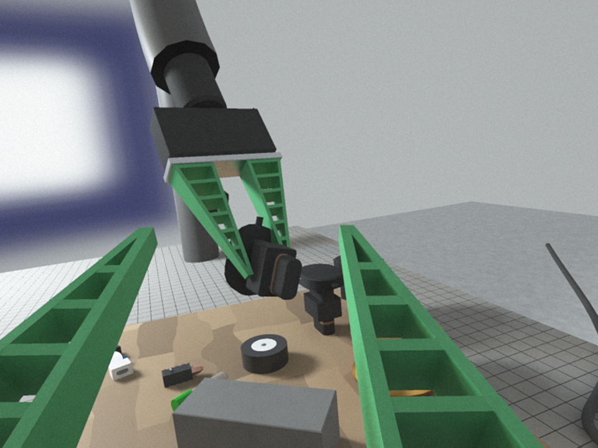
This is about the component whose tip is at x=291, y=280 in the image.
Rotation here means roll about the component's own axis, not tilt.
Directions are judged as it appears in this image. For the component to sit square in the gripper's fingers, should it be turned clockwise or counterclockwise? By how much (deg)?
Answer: counterclockwise, 15°
